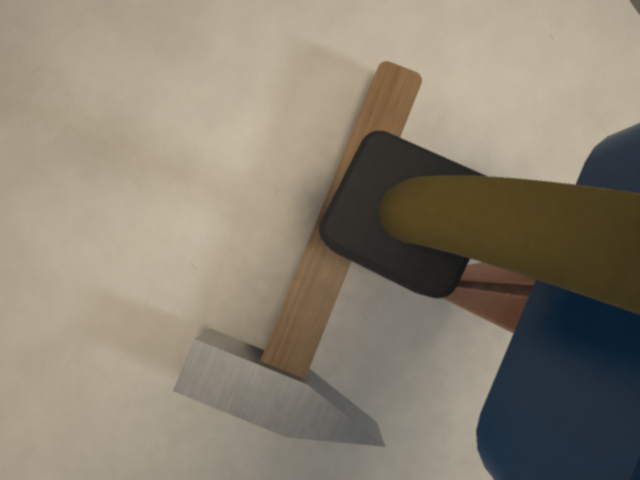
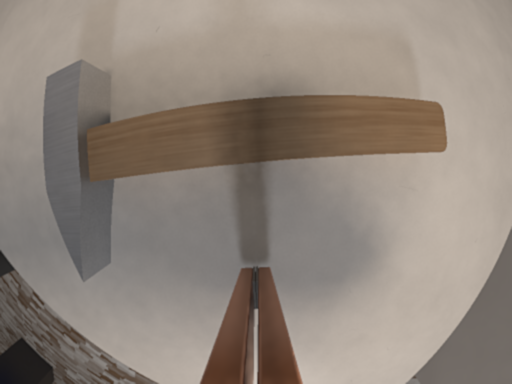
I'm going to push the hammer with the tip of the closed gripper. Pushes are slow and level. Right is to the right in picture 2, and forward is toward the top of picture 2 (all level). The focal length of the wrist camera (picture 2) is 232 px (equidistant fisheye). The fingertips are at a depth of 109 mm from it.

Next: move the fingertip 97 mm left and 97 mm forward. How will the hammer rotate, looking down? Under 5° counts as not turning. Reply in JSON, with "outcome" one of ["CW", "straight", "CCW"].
{"outcome": "CCW"}

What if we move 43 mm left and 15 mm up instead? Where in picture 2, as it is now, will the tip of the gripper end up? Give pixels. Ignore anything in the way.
(162, 289)

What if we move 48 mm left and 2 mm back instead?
(164, 277)

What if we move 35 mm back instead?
(256, 332)
